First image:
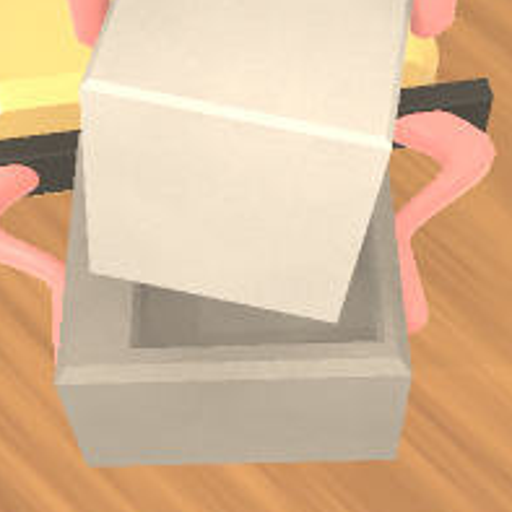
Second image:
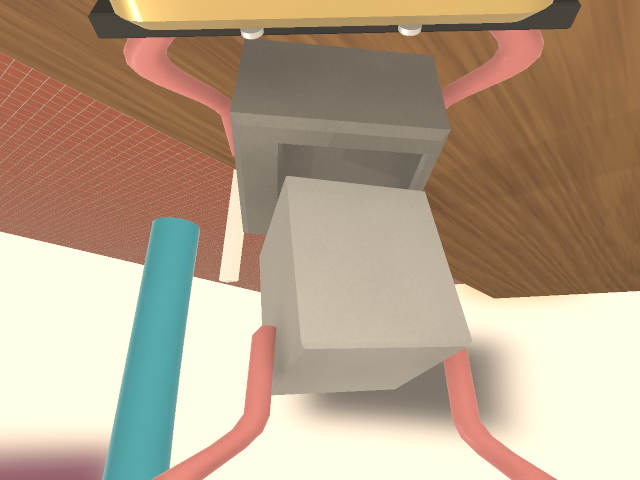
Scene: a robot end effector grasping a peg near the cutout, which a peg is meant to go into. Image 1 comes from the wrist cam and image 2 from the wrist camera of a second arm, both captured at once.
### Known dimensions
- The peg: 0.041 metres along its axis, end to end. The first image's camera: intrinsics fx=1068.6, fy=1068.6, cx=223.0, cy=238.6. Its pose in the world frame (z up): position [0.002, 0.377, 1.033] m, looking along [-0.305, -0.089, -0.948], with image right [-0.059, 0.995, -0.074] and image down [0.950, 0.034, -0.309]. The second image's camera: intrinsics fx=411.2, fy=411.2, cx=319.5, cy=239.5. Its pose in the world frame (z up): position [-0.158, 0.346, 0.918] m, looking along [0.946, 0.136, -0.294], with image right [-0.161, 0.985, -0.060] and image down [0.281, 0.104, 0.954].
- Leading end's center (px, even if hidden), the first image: x=235, y=202
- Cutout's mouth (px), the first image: x=254, y=240
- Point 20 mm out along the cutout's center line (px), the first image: x=250, y=161
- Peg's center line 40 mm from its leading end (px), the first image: x=262, y=7
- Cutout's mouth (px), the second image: x=343, y=197
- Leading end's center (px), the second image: x=335, y=223
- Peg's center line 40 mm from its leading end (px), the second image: x=358, y=370
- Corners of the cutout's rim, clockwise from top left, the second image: x=281, y=146, x=423, y=157, x=390, y=236, x=280, y=229
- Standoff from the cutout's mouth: 10 mm
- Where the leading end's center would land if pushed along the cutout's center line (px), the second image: x=334, y=196
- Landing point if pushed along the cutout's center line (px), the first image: x=238, y=239
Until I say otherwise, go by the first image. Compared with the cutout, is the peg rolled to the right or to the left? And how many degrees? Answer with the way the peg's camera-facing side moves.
Left, 11 degrees
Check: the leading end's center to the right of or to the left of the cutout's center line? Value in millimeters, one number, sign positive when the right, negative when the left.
-3
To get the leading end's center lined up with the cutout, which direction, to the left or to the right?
Right
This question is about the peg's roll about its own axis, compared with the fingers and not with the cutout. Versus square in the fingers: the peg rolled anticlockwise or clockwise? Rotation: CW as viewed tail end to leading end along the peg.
Clockwise
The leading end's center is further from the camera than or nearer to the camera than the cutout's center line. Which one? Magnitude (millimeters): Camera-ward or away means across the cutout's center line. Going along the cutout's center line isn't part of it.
0 mm
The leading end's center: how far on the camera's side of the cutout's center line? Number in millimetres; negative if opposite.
0
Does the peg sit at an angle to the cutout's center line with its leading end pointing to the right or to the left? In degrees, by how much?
Left, 7 degrees
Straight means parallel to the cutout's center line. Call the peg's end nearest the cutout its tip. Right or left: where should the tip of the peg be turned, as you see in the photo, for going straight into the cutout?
right
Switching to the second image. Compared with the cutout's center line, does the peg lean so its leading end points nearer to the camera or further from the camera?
Nearer
